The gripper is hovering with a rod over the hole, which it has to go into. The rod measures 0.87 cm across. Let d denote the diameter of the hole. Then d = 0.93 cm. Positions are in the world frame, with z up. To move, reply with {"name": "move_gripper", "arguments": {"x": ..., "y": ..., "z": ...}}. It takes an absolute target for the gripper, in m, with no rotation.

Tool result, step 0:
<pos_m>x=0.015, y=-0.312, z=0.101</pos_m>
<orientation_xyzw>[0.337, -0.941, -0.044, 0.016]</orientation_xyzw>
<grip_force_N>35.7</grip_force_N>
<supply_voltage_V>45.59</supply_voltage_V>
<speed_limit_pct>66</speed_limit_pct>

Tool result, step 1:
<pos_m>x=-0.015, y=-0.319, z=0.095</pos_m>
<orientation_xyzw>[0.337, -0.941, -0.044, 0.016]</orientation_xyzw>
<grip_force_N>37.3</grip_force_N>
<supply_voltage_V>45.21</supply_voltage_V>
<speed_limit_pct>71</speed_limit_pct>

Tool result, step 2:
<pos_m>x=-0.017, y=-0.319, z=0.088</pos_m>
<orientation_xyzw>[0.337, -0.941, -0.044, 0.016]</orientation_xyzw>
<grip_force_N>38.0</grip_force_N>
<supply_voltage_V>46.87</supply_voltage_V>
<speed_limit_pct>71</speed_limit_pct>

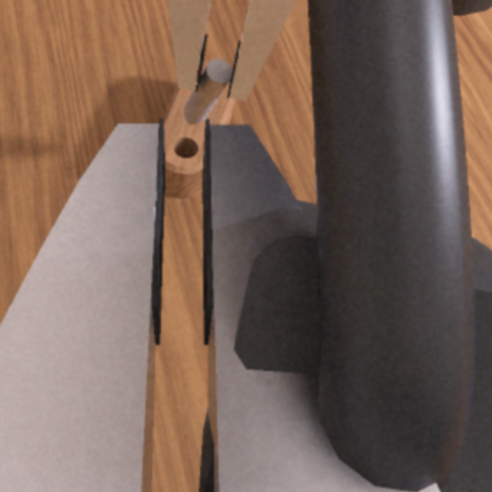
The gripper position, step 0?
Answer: x=0.015, y=-0.312, z=0.101

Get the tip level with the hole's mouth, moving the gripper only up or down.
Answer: {"name": "move_gripper", "arguments": {"x": -0.017, "y": -0.319, "z": 0.077}}

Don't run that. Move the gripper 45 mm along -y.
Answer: {"name": "move_gripper", "arguments": {"x": -0.017, "y": -0.364, "z": 0.088}}
